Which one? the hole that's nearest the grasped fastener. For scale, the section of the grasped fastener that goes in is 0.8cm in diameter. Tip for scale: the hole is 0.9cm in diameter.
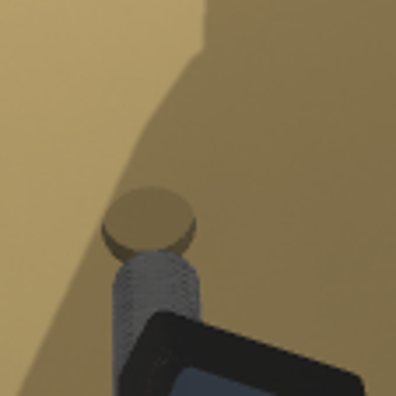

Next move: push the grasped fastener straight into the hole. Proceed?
Yes. It's lined up and straight, so slide it straight in.
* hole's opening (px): (148, 228)
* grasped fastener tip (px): (155, 285)
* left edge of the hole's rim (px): (102, 231)
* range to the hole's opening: 15.4 cm
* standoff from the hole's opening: 10.1 mm
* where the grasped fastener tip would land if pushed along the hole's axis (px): (152, 229)
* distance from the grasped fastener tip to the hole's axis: 0.4 mm
